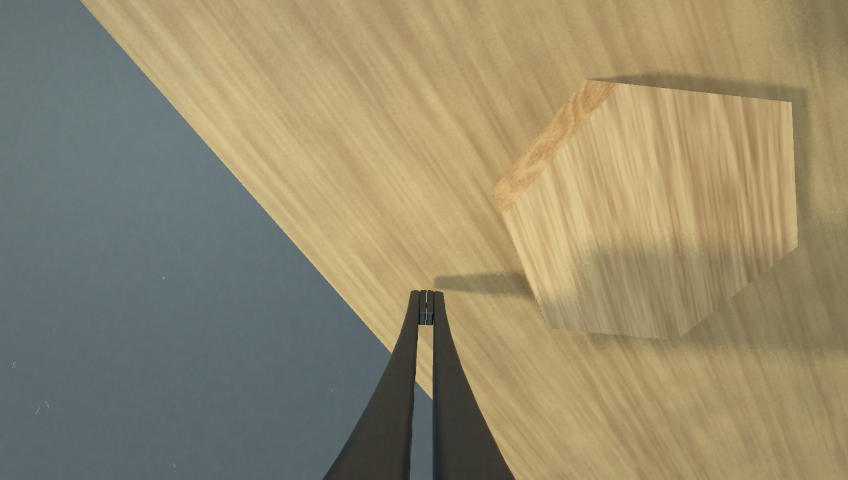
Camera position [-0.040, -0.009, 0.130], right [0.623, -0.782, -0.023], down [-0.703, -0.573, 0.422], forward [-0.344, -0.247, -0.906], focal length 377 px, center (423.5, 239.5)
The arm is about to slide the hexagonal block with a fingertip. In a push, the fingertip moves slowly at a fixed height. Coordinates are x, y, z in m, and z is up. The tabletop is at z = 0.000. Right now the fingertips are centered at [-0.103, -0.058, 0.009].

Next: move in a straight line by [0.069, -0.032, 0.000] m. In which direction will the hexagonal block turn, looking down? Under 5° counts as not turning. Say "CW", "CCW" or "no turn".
no turn
